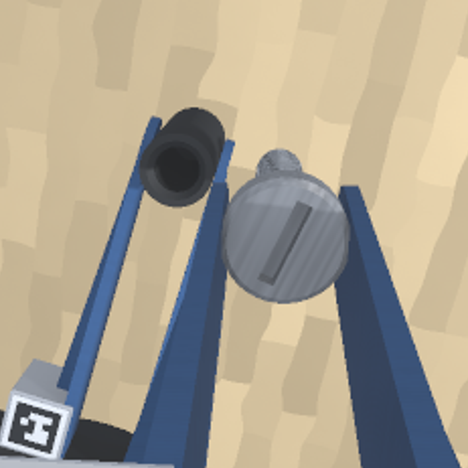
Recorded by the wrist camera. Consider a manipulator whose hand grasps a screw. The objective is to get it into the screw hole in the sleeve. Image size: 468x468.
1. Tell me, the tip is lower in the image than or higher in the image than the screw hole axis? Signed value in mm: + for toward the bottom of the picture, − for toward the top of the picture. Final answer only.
-1
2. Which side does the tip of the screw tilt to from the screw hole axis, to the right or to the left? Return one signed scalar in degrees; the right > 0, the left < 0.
-1
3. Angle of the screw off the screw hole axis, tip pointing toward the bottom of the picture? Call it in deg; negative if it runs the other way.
2
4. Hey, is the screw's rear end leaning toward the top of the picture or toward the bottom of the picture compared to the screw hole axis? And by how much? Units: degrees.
2 degrees up
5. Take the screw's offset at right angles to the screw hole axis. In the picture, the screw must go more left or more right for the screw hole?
More left
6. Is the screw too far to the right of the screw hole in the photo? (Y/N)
Y
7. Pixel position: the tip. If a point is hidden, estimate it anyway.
(278, 170)
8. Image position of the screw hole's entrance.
(176, 171)
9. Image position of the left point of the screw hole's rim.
(153, 170)
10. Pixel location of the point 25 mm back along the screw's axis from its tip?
(280, 194)
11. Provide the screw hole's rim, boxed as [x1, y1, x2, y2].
[153, 147, 199, 193]
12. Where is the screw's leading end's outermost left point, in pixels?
(256, 170)
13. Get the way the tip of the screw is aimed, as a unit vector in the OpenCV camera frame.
[0.10, -0.31, 0.94]
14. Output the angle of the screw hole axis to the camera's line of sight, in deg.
15
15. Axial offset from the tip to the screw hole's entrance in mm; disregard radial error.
Hard to tell when looking along the axis: about 0 to 13 mm. A side view would settle it.
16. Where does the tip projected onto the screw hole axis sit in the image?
(175, 171)
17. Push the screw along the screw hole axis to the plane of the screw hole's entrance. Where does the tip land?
(278, 170)
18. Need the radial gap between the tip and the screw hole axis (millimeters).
23
